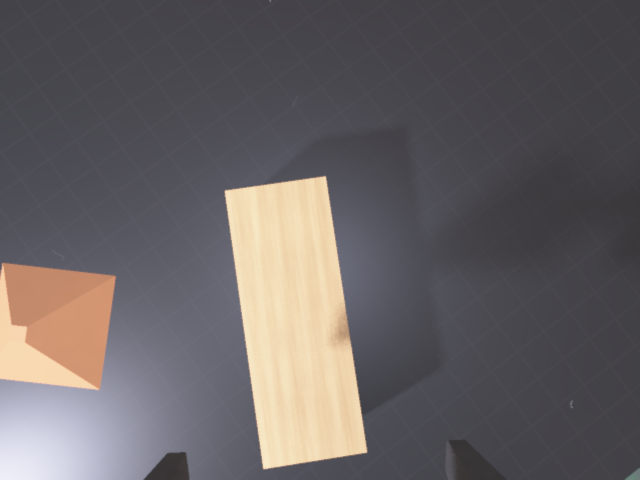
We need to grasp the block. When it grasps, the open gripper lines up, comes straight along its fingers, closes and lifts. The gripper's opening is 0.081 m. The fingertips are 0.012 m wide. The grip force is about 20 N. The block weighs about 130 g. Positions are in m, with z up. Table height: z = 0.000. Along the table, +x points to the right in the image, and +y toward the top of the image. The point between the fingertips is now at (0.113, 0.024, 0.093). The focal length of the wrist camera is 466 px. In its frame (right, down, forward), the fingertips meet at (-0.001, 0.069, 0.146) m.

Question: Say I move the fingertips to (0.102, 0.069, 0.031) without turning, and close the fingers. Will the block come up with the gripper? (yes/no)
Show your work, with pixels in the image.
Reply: Open fingertips: (203, 302) and (382, 295)
Their height above the table: 0.031 m
Way in: clear.
The fingers overlap it by 0.015 m from their tips.
Width at the pads: 0.045 m
Once gripped, the pads press on it about 5° from head-on.
Weight: about 130 g
Center of mass: (296, 314)
The pads can hold that.
Answer: yes

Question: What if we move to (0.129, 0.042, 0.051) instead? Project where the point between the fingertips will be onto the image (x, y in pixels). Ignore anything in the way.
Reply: (356, 369)

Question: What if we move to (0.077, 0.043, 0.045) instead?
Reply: (230, 364)
